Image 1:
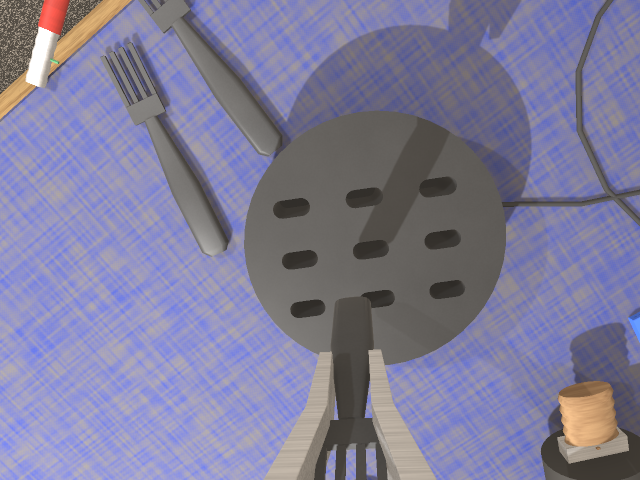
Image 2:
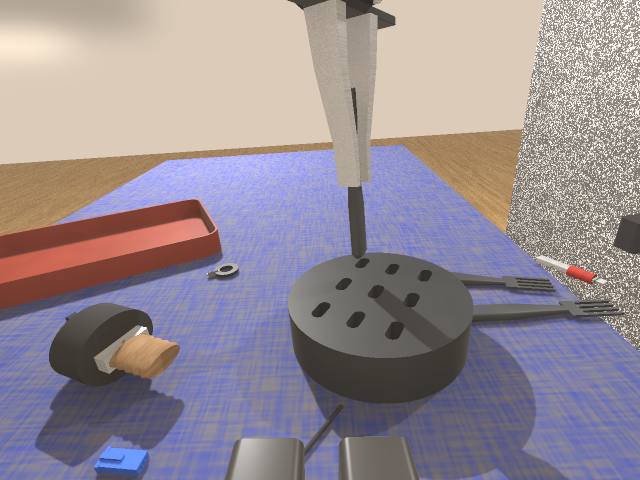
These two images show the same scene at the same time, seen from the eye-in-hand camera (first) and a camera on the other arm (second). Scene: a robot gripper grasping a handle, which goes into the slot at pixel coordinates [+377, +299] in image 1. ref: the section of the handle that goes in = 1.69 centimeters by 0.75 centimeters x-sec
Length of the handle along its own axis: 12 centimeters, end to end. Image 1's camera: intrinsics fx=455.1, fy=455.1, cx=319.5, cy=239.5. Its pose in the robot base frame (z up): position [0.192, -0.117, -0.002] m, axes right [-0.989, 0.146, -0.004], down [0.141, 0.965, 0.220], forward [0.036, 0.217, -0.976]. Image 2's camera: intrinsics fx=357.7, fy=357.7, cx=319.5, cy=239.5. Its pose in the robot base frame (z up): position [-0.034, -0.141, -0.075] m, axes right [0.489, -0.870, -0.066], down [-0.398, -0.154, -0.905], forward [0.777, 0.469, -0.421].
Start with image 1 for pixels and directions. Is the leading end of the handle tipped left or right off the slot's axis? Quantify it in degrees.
5 degrees right
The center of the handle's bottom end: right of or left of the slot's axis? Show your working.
Leading end at (352,301), slot at (377,299)
Gap along the axis ≈ 19.3 mm
Pushed straight in, it lands at (350,287)
Its miss has a component of 23.2 px left
Scale that way ≈ 1.96 px/mm
Offset = 23.2 / 1.96 = 11.8 mm
Answer: left
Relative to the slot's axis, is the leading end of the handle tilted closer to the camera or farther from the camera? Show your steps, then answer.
If it were straight, the handle would be seen about 21° from end-on
It's seen about 26° from end-on
Its tail end leans 26 - 21 = 5° farther from the camera, so its leading end points closer to the camera
Answer: closer
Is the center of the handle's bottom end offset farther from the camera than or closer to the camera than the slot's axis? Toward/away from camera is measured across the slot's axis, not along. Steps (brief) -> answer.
Image 1: leading end at (352,301), slot at (377,299)
Image 2: leading end at (359,256), slot at (343,283)
Let g be the gap along the axis, d the offset away from image 1's camera, and s the offset to the right in image 1
s ≈ -11.8 mm
In image 1 it looks -2.6 mm out along the axis: 0.36 g + 0.93 d + 0.06 s = -2.6
In image 2 it looks 20.5 mm out along the axis: 0.85 g + 0.18 d - 0.5 s = 20.5
Solving: g = 19.2 mm, d = -9.5 mm
Answer: closer
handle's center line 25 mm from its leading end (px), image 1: (352,327)
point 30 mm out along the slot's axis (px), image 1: (385,322)
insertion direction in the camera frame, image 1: [0.00, -0.22, 0.98]
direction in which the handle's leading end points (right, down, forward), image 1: [0.07, -0.31, 0.95]
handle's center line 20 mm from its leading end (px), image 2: (358,231)
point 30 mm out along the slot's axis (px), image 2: (342,249)
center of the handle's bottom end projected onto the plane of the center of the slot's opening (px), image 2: (360,278)
